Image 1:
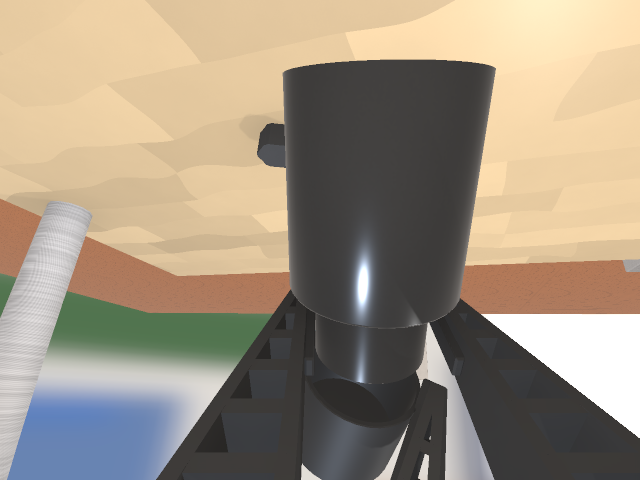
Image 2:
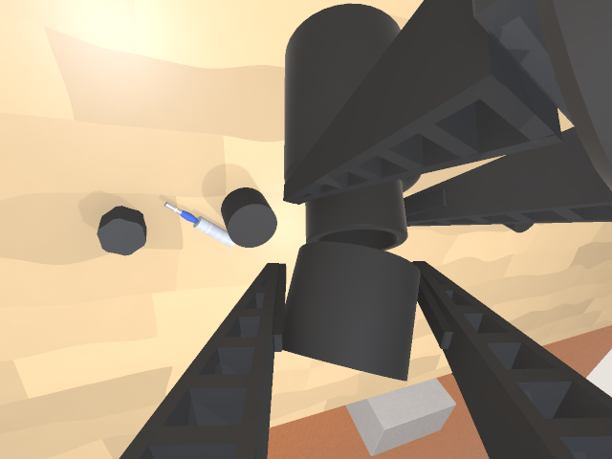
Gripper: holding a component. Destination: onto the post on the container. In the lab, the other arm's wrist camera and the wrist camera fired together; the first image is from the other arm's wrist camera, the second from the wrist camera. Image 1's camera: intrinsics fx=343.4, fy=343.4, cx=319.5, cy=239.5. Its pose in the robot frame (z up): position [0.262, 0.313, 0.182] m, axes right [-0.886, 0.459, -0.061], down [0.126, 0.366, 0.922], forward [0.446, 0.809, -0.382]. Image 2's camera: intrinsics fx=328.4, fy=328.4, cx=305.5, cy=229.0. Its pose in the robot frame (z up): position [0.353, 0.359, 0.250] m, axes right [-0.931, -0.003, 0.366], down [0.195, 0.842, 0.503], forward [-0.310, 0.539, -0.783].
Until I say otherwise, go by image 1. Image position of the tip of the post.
x=368, y=346

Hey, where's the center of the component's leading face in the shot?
x=362, y=369

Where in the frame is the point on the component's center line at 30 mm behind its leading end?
x=341, y=425

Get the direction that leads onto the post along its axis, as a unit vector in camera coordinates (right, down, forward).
[0.00, -0.94, -0.34]

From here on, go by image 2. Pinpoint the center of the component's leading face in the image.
x=357, y=263

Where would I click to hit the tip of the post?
x=356, y=242

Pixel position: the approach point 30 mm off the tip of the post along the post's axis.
x=362, y=333

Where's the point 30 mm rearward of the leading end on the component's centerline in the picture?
x=339, y=357

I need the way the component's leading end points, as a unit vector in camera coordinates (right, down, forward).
[0.23, -0.92, 0.32]

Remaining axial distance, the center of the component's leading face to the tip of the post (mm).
7.8 mm

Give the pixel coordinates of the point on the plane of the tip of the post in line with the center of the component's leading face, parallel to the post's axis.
x=355, y=240

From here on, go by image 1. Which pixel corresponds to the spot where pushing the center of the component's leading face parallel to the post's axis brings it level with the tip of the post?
x=363, y=350

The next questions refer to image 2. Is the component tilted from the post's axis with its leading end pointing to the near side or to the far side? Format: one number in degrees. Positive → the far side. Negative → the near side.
3

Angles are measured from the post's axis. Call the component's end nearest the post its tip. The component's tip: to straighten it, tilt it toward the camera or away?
Toward, by 3°.

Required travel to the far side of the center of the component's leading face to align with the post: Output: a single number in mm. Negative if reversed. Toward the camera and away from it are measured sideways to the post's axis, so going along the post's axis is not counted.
2.7

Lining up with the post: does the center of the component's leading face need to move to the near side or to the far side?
Far side

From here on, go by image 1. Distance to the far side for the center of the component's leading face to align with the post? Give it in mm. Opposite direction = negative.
2.2
